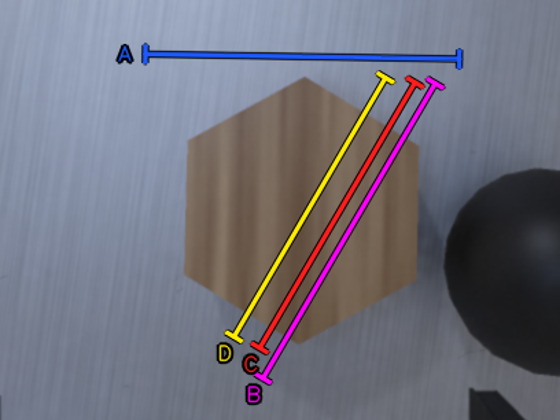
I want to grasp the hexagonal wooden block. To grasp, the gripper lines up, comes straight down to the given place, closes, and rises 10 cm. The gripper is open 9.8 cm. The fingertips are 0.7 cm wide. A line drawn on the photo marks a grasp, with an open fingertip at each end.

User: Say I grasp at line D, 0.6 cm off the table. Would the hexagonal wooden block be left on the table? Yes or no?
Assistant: No
